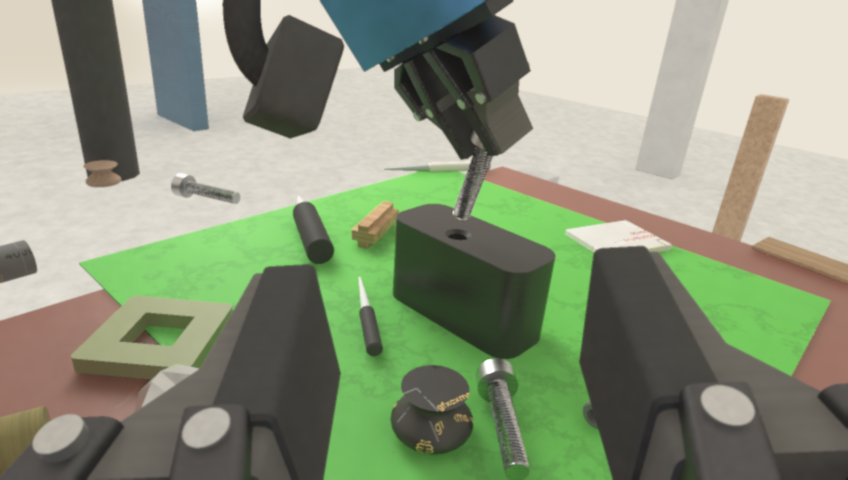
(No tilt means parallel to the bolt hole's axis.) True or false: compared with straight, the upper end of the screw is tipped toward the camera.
True
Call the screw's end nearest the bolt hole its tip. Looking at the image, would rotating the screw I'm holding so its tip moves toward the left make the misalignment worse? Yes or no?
Yes
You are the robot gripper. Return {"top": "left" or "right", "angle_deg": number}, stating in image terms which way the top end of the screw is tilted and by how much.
{"top": "right", "angle_deg": 11.0}
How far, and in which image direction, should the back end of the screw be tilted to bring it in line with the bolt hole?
11.0° to the left
